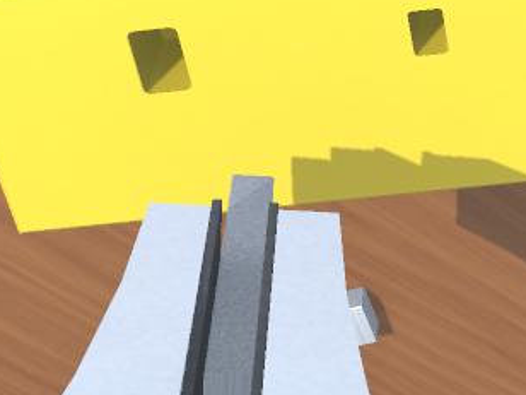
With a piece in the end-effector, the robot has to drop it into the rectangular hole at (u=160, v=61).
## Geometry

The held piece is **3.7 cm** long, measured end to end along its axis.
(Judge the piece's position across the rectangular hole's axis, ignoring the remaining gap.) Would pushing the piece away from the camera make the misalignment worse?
Yes

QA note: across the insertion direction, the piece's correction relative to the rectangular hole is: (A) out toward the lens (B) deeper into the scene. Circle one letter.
A

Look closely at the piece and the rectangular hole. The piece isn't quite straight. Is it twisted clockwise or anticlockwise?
clockwise

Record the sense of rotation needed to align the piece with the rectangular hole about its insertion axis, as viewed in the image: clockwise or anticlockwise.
anticlockwise

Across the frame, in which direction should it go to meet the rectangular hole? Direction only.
left

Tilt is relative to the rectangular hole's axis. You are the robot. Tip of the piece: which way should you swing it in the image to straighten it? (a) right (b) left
a

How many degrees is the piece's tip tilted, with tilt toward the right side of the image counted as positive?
-2°

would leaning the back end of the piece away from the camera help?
yes

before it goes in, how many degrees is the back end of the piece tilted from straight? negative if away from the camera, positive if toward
+8°
